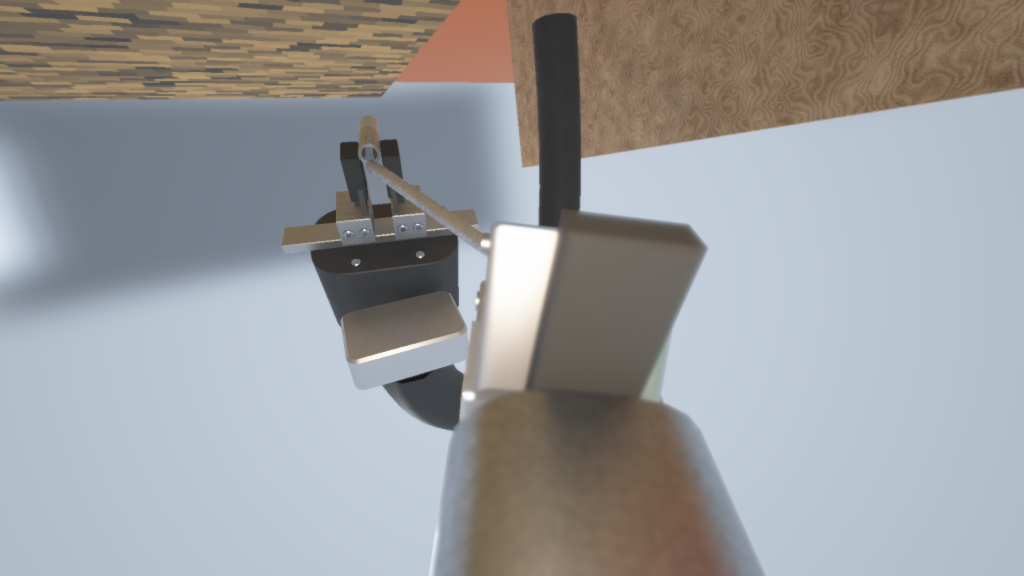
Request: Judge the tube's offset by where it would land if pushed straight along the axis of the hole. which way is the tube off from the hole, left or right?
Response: right
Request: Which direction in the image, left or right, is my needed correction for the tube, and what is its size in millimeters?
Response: Left, 1 mm
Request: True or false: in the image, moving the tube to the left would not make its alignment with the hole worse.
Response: True
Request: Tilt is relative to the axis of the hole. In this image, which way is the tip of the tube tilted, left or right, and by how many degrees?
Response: Left, 24 degrees
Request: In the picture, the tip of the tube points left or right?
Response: left
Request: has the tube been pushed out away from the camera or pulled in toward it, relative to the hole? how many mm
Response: pushed out away from the camera, 5 mm
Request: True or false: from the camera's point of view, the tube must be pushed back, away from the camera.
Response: False
